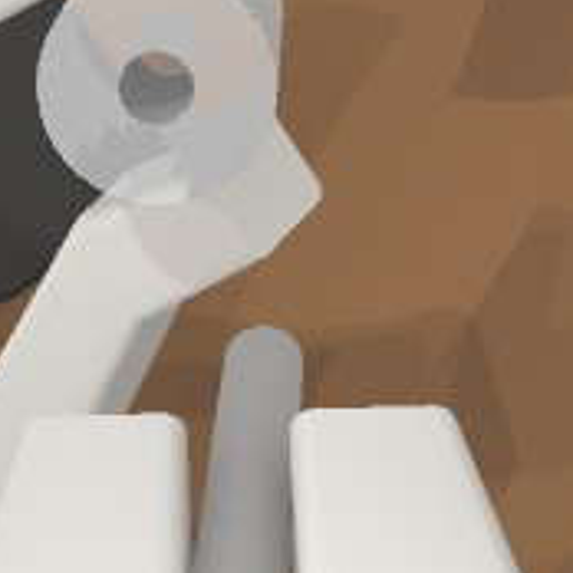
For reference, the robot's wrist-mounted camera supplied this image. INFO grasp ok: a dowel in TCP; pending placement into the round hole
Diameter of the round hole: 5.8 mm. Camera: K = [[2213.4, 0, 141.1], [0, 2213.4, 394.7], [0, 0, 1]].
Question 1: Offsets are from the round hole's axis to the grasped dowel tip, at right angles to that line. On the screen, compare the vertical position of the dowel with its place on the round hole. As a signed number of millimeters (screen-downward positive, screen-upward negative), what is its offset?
+9.7 mm
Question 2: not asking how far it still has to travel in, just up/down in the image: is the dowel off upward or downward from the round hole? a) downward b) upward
a
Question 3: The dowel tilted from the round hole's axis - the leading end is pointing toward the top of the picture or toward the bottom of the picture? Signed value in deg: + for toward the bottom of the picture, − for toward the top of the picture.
-3
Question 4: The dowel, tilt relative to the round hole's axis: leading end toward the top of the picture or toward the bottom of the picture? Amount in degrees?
3° up
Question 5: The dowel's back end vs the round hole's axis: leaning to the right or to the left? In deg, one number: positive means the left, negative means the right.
1
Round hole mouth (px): (156, 88)
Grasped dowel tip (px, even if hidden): (264, 359)
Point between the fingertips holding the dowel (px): (240, 495)
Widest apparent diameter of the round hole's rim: 75 px
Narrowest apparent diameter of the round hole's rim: 73 px
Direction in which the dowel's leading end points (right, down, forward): [0.09, -0.40, 0.91]
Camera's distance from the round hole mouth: 17.3 cm
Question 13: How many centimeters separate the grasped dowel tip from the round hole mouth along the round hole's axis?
Hard to tell from nearly end-on: probably 1.80 to 3.60 cm. A look from the side would settle it.
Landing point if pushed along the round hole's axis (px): (273, 212)
